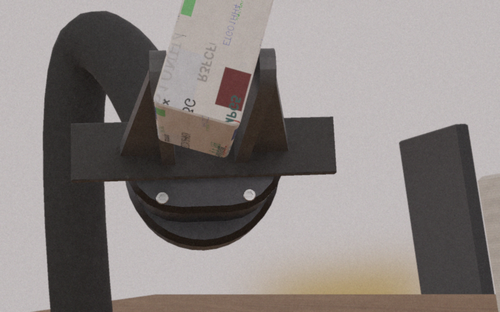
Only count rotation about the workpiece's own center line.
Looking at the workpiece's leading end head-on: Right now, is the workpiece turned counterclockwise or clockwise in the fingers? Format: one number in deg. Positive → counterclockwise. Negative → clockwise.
-17
